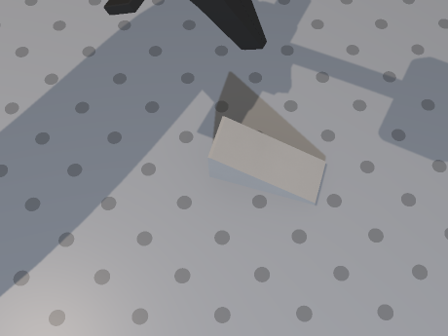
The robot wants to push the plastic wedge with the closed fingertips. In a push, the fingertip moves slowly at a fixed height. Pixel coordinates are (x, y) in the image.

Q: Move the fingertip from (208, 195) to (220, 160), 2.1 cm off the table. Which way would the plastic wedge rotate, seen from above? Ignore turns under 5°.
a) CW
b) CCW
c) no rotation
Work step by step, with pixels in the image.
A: In the image, it goes mostly up.
The center of mass is at (254, 160). Projected to the push's height, it's at (255, 150).
The push's line passes left of the center of mass.
Pushing up, left of the center of mass, turns it clockwise.
Answer: a
